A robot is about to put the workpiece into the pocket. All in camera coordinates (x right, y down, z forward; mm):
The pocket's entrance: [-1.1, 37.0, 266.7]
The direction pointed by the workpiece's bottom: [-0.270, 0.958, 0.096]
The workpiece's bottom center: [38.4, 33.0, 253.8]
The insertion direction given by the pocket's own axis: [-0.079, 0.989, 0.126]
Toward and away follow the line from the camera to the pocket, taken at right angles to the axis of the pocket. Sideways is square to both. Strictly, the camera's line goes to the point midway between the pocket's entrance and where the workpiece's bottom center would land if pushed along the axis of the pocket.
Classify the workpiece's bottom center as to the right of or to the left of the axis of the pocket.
Right
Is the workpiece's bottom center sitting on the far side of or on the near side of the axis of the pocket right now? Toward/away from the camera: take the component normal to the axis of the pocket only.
Near side
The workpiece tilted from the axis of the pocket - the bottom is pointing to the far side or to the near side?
Near side
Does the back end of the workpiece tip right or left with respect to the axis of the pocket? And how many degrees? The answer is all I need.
Right, 11 deg
